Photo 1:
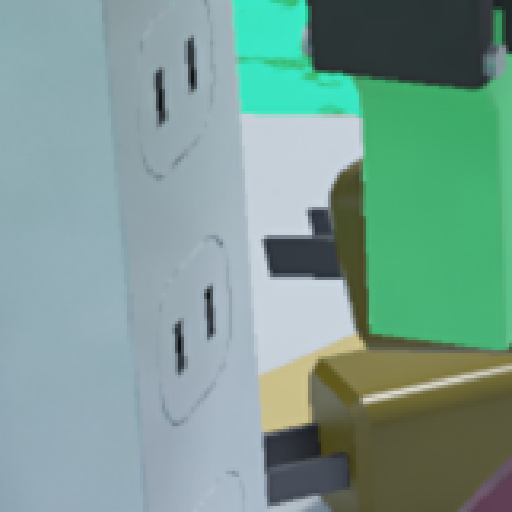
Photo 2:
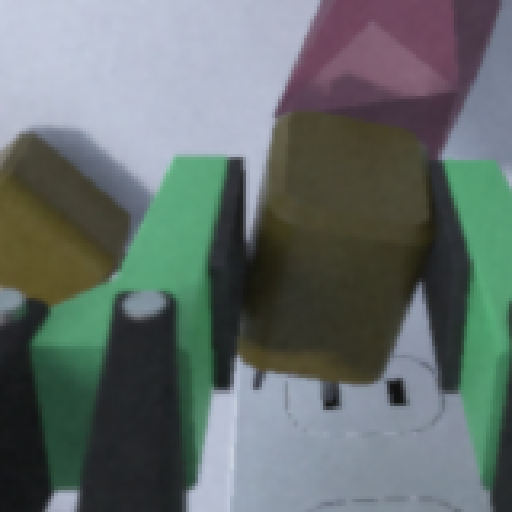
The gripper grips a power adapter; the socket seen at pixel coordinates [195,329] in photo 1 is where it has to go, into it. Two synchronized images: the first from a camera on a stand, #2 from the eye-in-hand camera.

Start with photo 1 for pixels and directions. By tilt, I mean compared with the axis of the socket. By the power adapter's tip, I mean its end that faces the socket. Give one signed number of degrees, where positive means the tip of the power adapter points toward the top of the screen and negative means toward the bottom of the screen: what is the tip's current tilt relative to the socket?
-4.2
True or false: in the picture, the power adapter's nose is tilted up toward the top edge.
False
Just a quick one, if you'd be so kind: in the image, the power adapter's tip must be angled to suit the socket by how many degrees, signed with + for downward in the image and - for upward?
-4.2°
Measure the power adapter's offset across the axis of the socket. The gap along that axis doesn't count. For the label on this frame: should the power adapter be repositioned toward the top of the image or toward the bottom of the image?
Bottom
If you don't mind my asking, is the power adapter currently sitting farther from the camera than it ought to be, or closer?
farther
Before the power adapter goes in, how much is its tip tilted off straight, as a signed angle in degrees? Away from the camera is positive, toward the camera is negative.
+15.8°
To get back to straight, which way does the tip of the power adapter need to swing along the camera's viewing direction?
Toward the camera
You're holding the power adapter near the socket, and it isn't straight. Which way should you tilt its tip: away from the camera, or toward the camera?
toward
